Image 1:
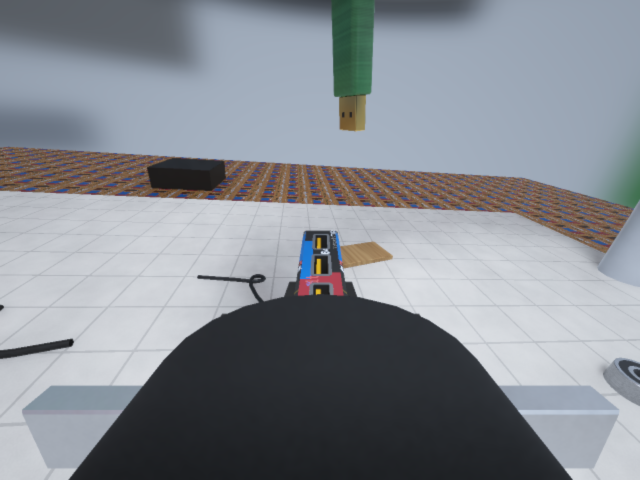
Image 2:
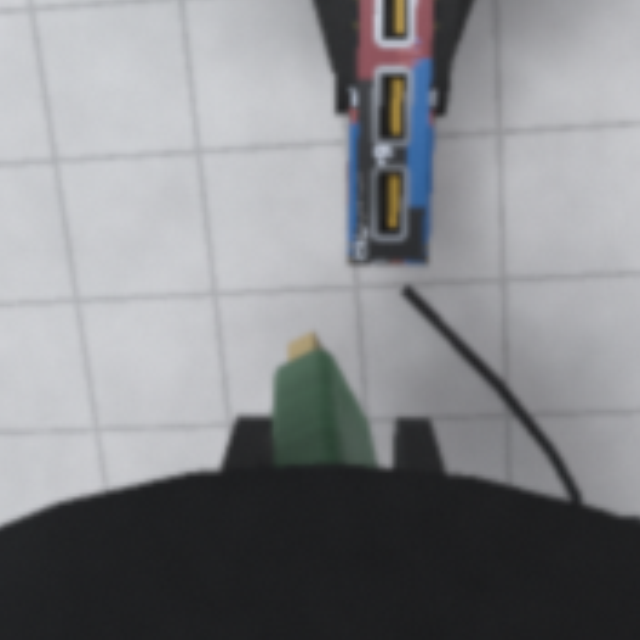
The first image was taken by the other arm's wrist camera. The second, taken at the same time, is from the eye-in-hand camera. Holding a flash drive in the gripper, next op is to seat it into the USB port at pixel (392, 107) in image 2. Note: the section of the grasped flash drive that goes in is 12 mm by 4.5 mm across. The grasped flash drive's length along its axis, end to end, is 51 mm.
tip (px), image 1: (351, 130)
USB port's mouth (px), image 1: (321, 264)
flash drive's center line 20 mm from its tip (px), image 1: (351, 70)
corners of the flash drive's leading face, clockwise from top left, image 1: (339, 130), (348, 129), (365, 130), (355, 131)
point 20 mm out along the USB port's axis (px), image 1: (321, 209)
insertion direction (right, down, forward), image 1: [0.00, 0.90, 0.43]
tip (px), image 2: (318, 370)
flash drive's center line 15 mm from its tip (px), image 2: (322, 411)
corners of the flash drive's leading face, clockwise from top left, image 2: (287, 343), (314, 329), (350, 397), (323, 410)
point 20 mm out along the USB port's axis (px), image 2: (399, 121)
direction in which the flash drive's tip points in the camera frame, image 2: [-0.05, -0.24, 0.97]
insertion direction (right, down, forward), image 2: [0.01, -0.27, 0.96]
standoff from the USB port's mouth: 41.5 mm
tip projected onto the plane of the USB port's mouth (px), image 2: (323, 285)
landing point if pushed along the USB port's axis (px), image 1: (347, 225)

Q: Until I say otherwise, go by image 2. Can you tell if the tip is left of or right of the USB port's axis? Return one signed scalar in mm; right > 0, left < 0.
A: -12.7

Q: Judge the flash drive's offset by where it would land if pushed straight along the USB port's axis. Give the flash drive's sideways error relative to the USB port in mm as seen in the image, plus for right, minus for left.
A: -12.7 mm

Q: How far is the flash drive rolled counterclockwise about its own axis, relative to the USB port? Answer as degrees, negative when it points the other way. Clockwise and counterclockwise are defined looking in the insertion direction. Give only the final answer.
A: 27

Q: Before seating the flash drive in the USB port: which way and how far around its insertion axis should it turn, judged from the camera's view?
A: clockwise 27°

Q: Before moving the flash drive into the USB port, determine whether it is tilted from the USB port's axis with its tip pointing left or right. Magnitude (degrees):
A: 3° left

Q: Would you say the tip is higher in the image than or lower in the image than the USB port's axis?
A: lower

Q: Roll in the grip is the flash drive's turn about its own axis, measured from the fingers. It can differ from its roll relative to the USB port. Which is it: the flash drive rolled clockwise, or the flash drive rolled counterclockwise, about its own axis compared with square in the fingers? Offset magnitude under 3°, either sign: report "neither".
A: counterclockwise

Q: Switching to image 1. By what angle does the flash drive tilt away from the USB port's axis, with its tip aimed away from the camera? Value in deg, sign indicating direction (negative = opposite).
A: 2

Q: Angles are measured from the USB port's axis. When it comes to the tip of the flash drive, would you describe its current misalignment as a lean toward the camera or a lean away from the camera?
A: Away
